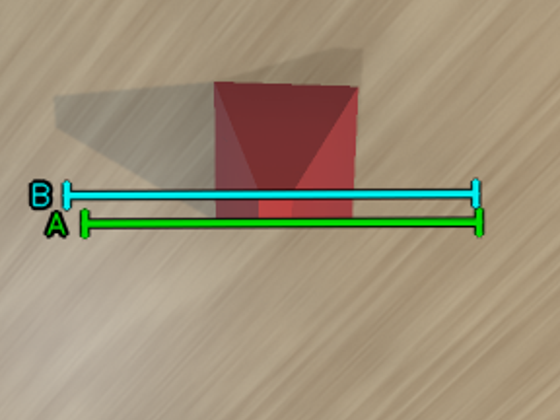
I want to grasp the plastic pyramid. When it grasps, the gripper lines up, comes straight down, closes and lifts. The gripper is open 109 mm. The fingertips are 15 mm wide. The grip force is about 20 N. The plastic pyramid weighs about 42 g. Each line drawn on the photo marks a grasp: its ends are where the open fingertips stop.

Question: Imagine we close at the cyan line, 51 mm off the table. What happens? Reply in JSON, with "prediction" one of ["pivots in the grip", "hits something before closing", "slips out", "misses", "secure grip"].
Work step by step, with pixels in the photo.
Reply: Open fingertips: (66, 195) and (475, 193)
Way in: clear.
The fingers overlap it by 8 mm from their tips.
Width at the pads: 13 mm
Once gripped, the pads press on it about 15° from head-on.
Weight: about 42 g
Center of mass: (282, 169), 1 mm horizontally from the middle of where it's gripped
The pads can hold that.
Answer: {"prediction": "secure grip"}
